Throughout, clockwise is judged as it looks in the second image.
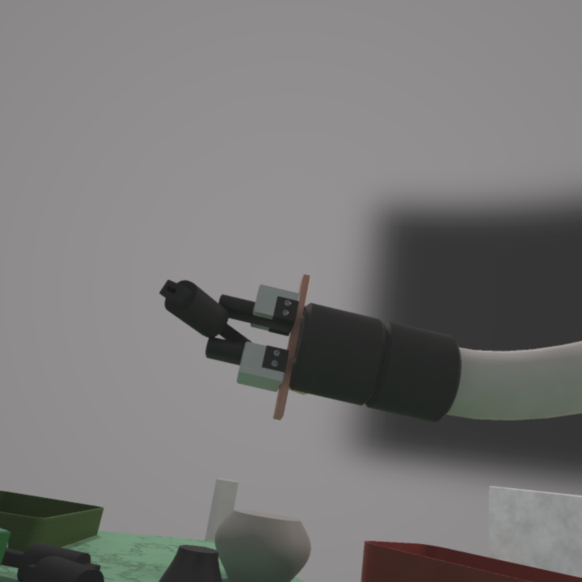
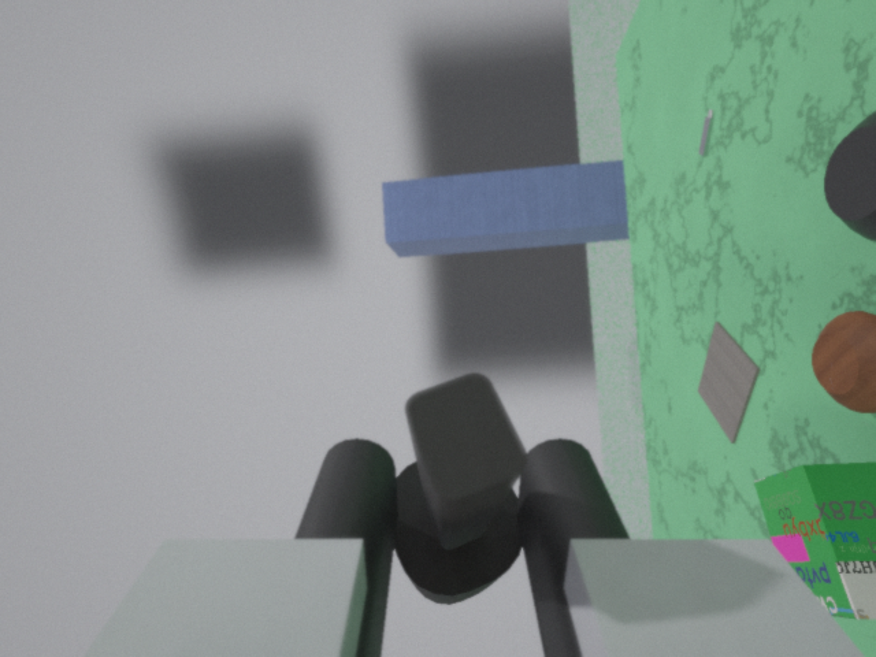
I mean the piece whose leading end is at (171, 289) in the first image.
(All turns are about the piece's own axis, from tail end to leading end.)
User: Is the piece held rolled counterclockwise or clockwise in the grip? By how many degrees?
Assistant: Counterclockwise, 22 degrees
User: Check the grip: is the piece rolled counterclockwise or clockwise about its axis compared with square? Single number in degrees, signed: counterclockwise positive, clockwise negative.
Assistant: 22
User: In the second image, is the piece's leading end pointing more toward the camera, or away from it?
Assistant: Away
